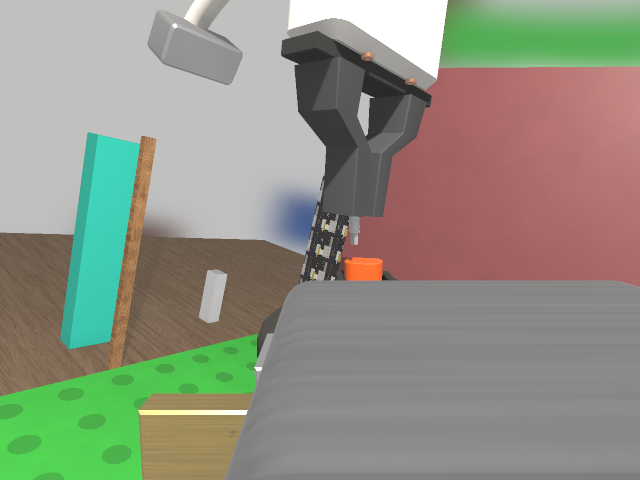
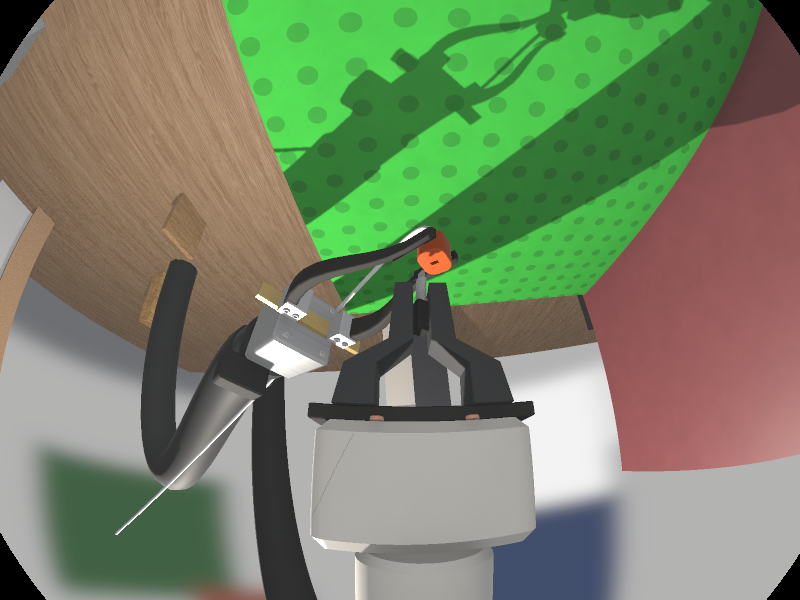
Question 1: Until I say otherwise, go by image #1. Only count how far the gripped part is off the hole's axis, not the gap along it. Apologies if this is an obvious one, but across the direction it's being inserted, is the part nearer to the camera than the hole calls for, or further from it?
nearer
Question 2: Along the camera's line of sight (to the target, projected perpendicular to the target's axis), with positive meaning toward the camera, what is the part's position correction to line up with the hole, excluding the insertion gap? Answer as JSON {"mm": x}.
{"mm": -5.2}
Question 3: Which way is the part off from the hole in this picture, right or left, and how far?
Left, 4.4 mm
